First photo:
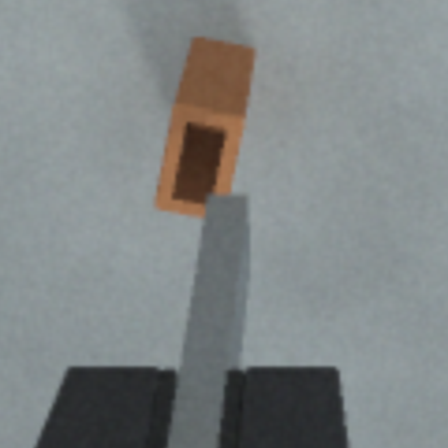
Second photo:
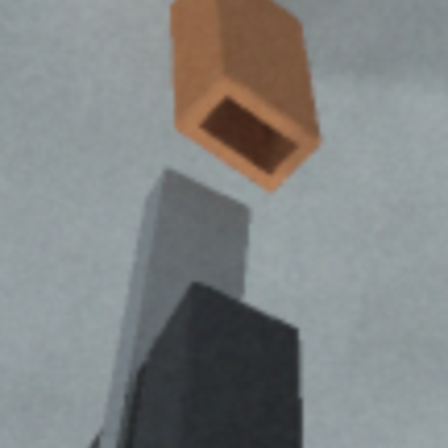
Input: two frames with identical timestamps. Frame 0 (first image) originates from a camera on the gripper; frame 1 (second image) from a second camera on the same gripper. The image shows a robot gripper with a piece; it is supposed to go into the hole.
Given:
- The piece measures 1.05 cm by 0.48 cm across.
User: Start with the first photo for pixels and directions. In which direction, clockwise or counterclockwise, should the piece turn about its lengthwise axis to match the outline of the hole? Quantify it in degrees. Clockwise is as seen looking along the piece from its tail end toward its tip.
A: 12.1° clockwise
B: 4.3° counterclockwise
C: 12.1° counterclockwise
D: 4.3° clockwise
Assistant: A
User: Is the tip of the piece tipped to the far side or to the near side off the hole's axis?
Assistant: Near side
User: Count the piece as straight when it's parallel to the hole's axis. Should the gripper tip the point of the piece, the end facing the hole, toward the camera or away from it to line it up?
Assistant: Away from it
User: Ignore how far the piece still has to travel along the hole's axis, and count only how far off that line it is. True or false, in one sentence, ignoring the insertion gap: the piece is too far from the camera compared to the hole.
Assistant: True, it is too far from the camera.
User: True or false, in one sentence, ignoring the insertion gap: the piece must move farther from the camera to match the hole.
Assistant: False, it must not move farther from the camera.
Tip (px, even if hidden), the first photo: [229, 228]
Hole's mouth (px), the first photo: [199, 164]
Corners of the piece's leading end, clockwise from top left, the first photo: [213, 195], [243, 195], [245, 260], [216, 260]
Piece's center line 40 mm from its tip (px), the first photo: [203, 430]
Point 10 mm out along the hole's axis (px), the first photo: [192, 194]
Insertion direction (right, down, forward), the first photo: [-0.01, -0.32, 0.95]
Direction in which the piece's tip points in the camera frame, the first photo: [0.00, -0.43, 0.90]
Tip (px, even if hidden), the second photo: [198, 200]
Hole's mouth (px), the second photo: [248, 136]
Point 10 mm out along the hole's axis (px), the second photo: [253, 184]
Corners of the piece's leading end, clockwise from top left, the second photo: [168, 170], [243, 206], [228, 230], [153, 195]
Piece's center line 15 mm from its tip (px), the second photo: [188, 275]
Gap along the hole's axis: 10.1 mm
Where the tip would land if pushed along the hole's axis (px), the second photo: [195, 151]
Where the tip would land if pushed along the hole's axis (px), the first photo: [234, 196]
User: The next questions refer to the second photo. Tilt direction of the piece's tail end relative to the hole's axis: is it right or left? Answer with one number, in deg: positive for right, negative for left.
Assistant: -5.6
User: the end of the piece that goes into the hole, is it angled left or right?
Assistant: right
